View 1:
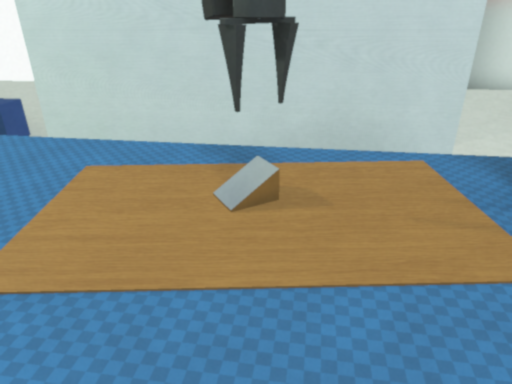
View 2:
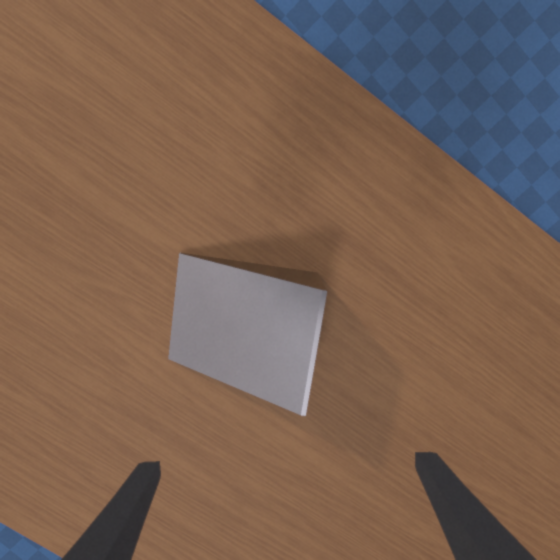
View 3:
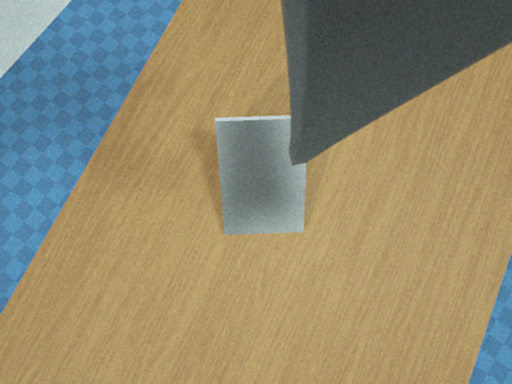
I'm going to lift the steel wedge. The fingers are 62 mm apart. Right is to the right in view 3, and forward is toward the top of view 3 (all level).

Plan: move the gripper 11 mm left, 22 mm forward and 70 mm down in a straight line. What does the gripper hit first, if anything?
Nothing
